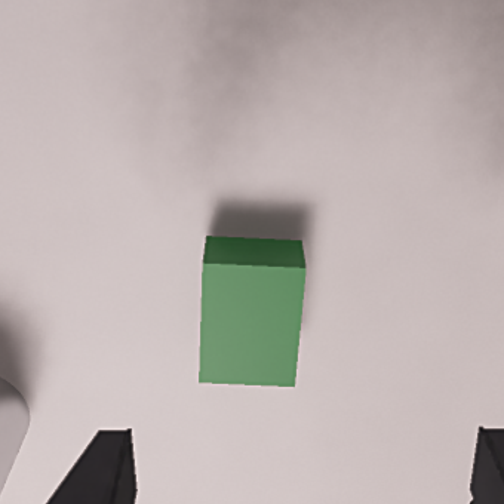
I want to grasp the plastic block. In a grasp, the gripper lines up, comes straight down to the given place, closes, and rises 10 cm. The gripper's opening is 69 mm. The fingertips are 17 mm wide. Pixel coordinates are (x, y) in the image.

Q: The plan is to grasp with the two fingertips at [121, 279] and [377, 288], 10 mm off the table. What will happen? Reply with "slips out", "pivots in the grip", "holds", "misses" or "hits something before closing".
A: holds
